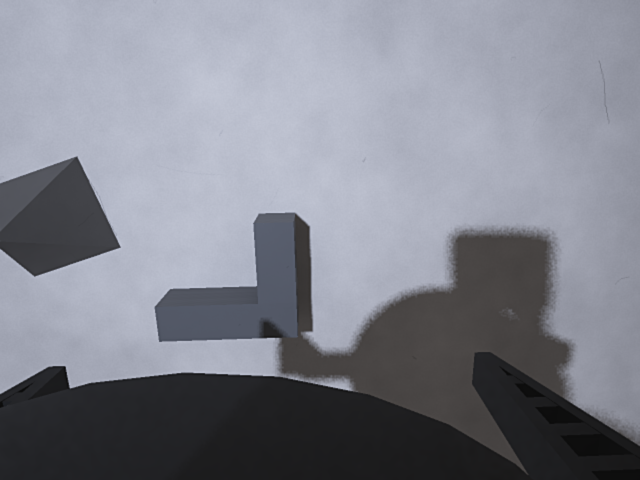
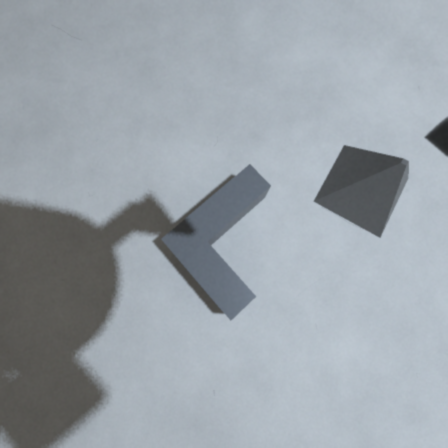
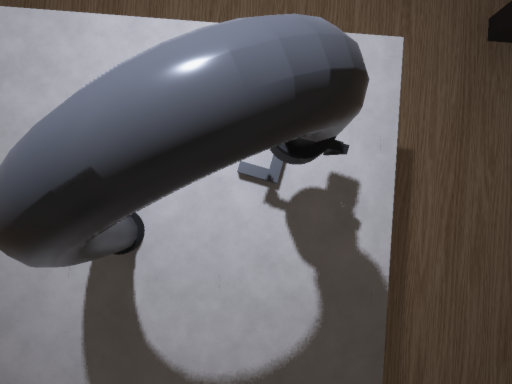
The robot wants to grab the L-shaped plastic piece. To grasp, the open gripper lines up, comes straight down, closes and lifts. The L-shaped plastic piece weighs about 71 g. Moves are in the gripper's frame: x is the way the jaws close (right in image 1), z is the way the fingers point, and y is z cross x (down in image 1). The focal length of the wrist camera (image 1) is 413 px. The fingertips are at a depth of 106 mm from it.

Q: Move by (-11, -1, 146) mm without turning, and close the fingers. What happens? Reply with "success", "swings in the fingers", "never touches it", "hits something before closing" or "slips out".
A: success

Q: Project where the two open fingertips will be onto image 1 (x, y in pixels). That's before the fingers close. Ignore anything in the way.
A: (185, 237) and (359, 233)

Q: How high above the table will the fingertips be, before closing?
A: 8 mm
